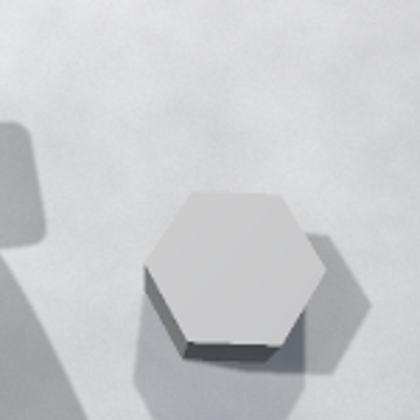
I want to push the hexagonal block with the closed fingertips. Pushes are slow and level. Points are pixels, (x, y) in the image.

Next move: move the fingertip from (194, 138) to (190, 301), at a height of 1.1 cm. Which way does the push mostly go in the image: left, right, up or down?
down

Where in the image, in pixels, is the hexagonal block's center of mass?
(229, 280)

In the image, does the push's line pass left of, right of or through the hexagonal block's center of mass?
Left of it

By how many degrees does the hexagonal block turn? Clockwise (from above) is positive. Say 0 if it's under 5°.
-40
